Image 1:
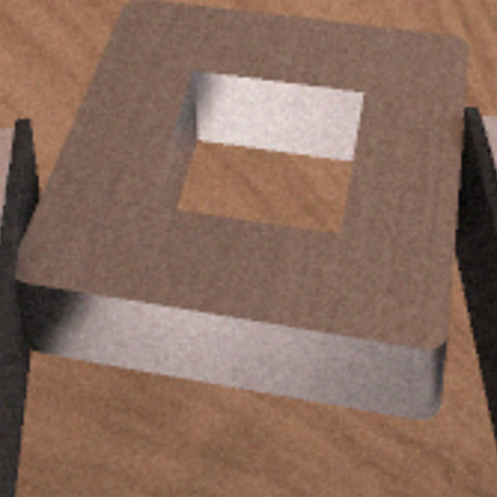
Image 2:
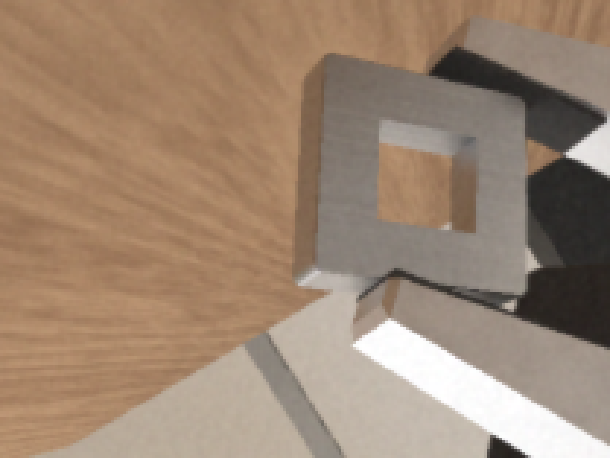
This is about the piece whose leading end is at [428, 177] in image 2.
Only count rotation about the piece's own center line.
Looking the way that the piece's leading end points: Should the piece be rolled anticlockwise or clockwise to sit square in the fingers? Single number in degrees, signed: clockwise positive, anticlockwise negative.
-14
